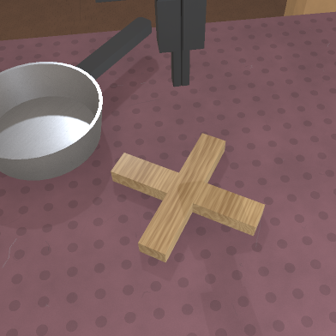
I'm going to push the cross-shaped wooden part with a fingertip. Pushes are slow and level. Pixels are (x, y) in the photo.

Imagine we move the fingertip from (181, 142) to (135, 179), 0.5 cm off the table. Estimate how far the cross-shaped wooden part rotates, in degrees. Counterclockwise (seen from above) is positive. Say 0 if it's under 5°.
18

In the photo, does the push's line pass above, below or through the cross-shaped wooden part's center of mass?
Above it
